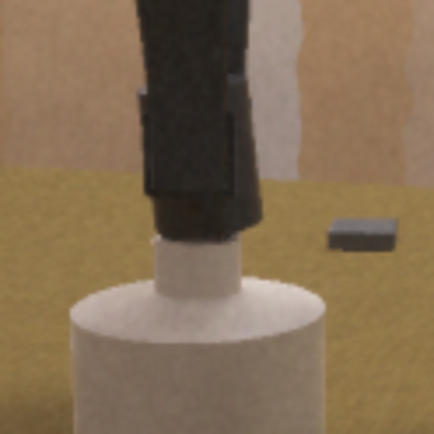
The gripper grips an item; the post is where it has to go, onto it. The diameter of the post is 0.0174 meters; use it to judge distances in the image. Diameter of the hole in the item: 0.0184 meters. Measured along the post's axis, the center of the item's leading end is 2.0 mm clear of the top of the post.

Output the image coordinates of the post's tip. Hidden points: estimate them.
[197, 235]
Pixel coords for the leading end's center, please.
[209, 224]
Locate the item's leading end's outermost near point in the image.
[210, 238]
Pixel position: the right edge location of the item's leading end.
[263, 217]
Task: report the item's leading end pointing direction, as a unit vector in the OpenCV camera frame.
[0.10, 0.97, 0.24]
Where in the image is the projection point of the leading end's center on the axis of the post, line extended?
[197, 225]
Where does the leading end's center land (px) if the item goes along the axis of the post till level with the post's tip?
[209, 234]
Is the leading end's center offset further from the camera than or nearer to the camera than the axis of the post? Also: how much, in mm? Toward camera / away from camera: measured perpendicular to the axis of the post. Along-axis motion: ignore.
Hard to tell from this view: probably between 7.0 mm nearer and 7.0 mm further. A closer look or another angle would help.
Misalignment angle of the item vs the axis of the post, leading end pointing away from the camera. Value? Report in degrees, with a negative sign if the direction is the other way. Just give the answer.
3.4
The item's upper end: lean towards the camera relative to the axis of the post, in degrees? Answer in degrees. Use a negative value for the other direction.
3.4
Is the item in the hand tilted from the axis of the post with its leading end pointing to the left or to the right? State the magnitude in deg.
5.9° right
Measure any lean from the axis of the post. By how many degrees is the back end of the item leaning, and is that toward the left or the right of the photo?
5.9°, toward the left.
